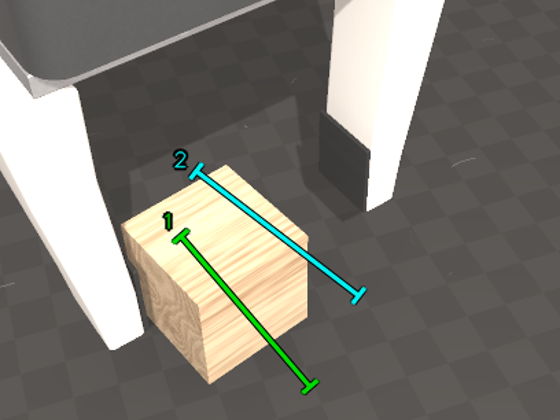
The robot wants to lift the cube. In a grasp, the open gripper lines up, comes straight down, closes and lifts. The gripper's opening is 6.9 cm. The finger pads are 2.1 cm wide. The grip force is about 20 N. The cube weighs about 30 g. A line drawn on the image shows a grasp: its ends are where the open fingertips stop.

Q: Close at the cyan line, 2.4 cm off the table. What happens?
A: It's held firmly, and lifts cleanly.
